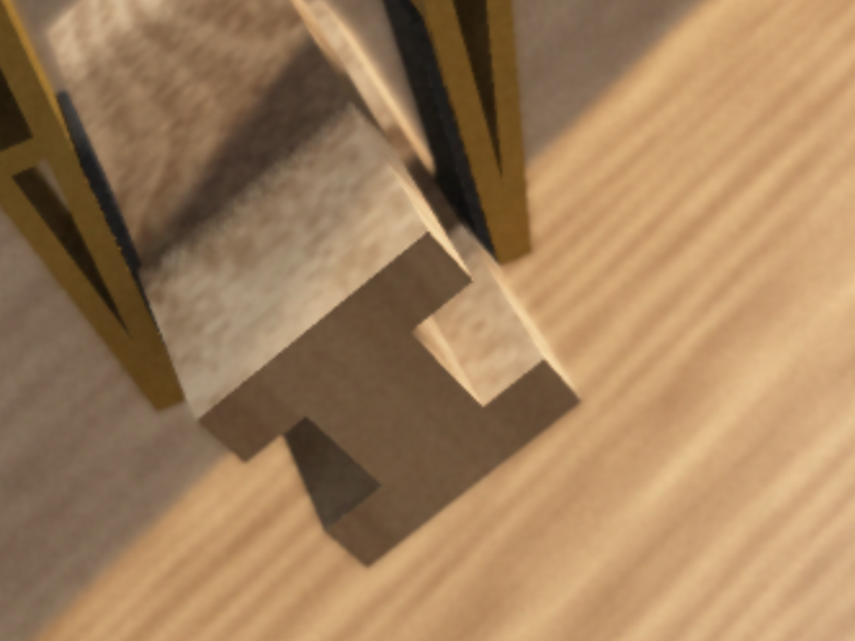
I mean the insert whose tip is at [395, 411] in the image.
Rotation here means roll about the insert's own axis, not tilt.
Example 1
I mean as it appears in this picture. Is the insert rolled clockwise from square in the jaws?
No

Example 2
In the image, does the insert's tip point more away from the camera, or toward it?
Toward

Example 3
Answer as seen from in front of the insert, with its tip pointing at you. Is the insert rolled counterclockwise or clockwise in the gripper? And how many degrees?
Counterclockwise, 20°
